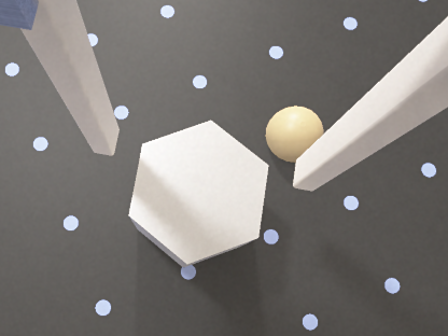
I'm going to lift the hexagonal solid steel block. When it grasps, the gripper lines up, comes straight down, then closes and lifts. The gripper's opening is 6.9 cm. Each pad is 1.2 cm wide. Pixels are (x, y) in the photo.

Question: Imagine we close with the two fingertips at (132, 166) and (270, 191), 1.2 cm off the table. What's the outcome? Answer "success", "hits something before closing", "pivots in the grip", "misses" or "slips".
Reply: success
